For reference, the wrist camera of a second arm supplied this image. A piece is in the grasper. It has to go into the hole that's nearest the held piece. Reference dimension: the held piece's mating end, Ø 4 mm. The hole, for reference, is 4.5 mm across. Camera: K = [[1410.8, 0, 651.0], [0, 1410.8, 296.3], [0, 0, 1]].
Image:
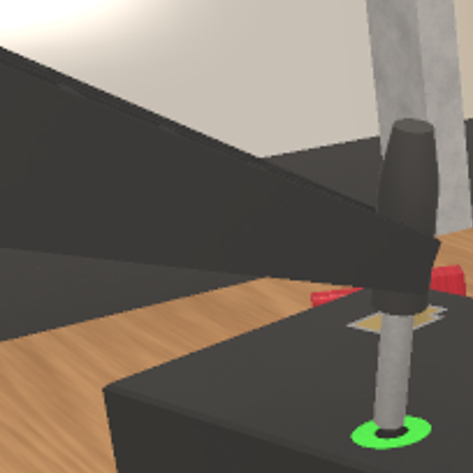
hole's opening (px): (391, 432)
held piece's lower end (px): (388, 424)
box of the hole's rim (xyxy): [374, 425, 408, 439]
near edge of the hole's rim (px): (392, 438)
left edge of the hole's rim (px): (374, 434)
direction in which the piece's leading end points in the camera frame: [-0.15, 0.89, 0.43]
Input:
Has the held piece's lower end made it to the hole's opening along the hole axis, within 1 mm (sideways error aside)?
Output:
yes
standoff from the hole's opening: 0.5 mm
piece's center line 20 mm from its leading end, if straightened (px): (372, 278)
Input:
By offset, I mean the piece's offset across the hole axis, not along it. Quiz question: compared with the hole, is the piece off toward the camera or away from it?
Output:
Away from it
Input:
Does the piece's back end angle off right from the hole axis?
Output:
yes
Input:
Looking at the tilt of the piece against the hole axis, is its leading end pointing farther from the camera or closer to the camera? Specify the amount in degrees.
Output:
10 deg farther
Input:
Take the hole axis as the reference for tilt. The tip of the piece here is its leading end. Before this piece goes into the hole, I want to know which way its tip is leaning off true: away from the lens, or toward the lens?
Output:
Away from the lens
